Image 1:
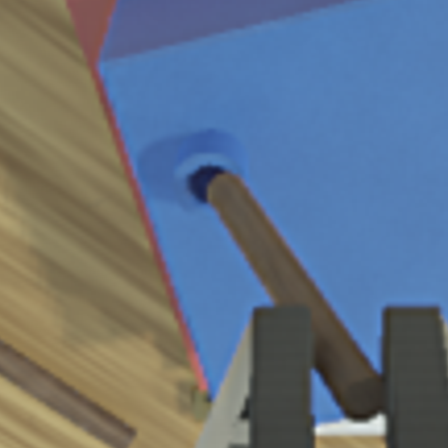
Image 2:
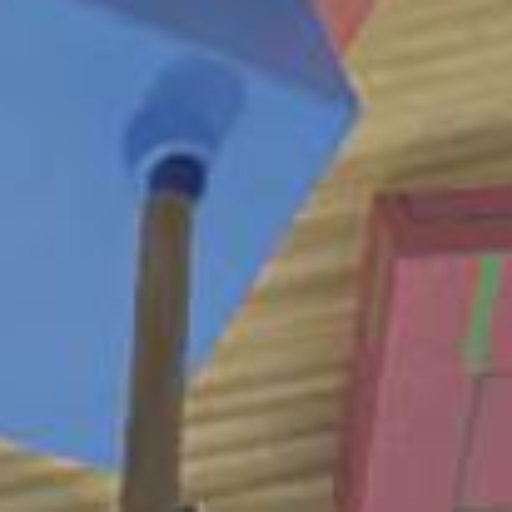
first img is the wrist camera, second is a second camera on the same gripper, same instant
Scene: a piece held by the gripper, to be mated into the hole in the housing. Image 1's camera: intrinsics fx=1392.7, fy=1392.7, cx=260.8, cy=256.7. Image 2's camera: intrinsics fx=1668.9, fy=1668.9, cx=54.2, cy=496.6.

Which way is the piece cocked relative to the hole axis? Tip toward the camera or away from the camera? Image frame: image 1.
Away

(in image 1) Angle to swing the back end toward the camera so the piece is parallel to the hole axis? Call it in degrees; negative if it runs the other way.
-4

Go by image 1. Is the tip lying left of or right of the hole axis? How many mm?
Right, 2.3 mm

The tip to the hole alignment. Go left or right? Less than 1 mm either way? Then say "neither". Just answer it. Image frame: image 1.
Left

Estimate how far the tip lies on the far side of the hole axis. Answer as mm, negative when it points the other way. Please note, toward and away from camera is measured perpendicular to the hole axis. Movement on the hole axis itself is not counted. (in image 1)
-0.5

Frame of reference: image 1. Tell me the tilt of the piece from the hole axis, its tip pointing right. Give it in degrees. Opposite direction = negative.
-17
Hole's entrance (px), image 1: (210, 186)
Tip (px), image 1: (226, 191)
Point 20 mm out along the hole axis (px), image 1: (202, 256)
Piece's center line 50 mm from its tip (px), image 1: (349, 376)
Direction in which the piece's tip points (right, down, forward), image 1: [-0.29, -0.44, 0.85]
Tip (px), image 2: (168, 210)
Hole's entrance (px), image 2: (178, 183)
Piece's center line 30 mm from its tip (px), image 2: (153, 439)
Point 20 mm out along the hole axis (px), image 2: (207, 290)
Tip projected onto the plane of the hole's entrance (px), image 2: (165, 200)
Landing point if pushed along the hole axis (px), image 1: (227, 184)

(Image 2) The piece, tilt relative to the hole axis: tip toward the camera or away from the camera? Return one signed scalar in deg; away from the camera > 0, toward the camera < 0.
-12

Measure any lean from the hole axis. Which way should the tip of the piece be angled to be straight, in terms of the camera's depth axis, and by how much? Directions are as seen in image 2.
Away from the camera, 12°

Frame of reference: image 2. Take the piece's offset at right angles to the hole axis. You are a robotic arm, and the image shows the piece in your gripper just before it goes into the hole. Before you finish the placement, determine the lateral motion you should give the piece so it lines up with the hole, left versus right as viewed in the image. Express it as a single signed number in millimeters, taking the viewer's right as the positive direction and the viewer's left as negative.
+1.8 mm

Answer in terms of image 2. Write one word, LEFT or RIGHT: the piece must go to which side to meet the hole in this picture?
RIGHT
